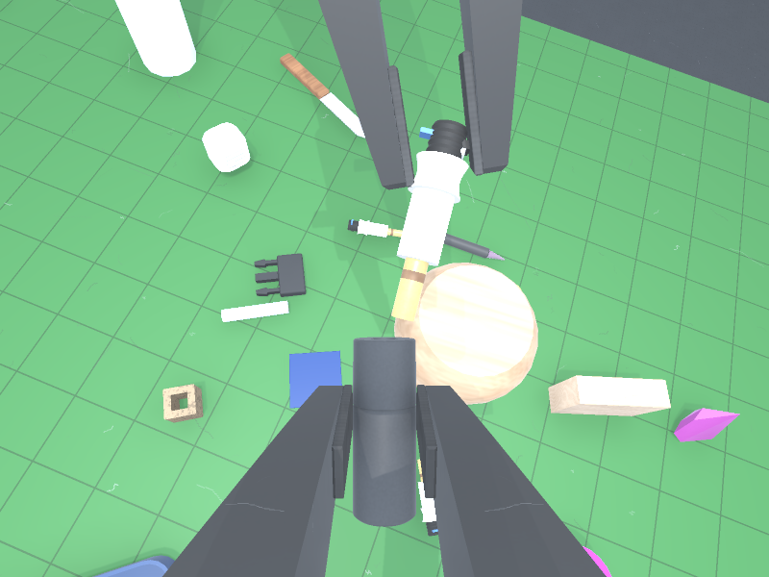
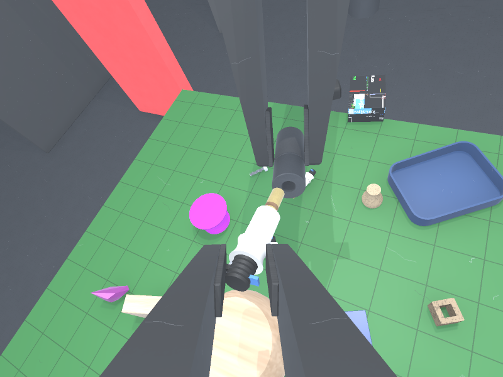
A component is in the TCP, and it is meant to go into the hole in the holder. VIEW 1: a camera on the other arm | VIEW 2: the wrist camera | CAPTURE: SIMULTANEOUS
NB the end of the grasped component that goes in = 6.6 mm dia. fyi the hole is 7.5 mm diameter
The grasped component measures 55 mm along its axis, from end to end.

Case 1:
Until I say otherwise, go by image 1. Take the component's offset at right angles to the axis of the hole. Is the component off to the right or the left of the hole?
It's off to the right.
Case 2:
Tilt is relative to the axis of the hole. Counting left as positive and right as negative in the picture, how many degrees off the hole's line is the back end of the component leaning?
-14°
